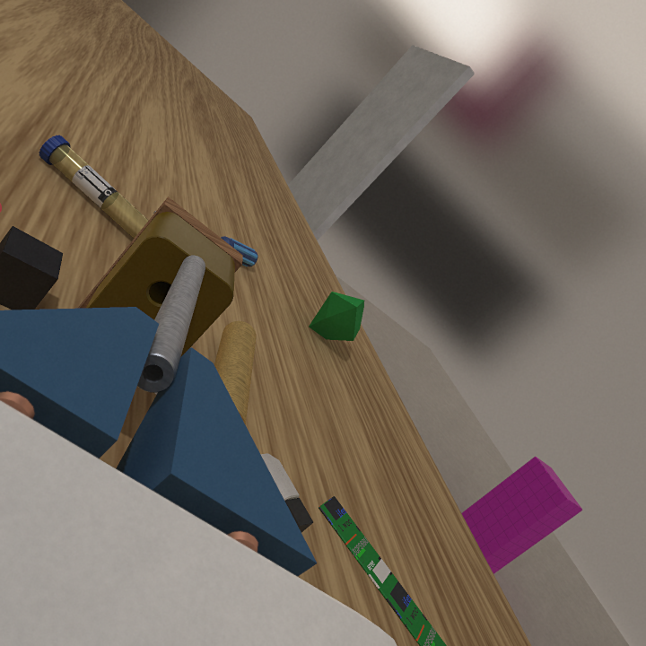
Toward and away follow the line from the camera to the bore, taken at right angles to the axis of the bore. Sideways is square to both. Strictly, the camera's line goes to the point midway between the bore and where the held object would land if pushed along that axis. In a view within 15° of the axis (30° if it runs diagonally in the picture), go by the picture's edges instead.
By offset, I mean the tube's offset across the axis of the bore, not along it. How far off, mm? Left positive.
-9 mm

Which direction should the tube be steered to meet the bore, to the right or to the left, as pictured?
It should be steered to the left.

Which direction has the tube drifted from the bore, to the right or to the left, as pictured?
It has drifted to the right.

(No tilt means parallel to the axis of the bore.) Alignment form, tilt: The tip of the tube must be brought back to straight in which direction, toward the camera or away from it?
The tip must be brought back 9° toward the camera.

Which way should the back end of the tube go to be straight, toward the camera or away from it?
Away from the camera, by 9°.

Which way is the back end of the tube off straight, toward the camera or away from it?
Toward the camera, by 9°.

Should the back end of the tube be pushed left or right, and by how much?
Right, 2°

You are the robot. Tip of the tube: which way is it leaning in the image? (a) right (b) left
a

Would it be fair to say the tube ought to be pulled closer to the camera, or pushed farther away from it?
pushed
